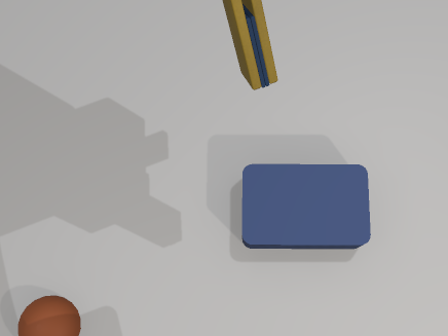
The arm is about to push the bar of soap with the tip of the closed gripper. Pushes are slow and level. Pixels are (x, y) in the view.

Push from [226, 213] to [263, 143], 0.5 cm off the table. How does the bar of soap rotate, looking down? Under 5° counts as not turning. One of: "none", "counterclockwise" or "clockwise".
clockwise
